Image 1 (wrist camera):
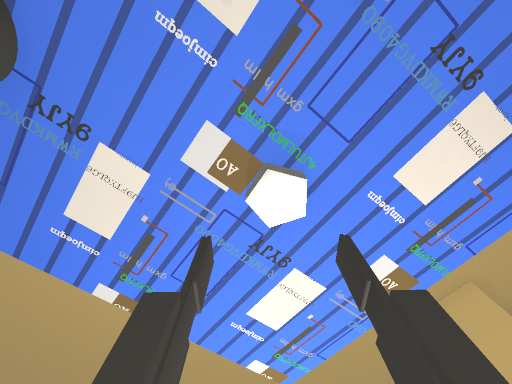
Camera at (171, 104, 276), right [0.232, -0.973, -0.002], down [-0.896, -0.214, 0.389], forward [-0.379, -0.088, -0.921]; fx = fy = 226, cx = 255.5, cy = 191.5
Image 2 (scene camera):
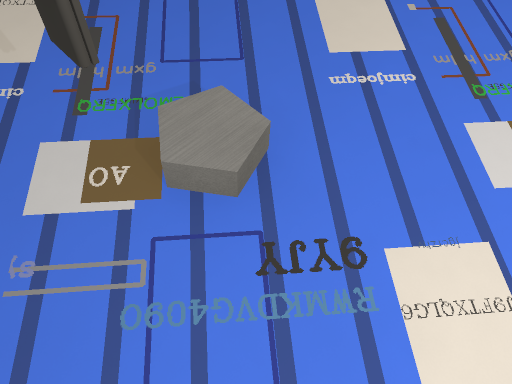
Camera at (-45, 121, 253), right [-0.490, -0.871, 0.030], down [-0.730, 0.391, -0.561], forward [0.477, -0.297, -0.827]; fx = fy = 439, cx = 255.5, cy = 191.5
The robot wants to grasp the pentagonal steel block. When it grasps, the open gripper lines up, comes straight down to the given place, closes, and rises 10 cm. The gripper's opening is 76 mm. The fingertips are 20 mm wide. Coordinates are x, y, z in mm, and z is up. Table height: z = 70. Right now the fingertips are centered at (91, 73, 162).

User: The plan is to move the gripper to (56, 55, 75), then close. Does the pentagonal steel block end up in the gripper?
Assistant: No

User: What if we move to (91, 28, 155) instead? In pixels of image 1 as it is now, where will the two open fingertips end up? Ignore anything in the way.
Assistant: (282, 255) and (398, 254)

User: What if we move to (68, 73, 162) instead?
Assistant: (207, 277) and (324, 276)

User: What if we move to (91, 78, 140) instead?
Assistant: (211, 227) and (319, 226)
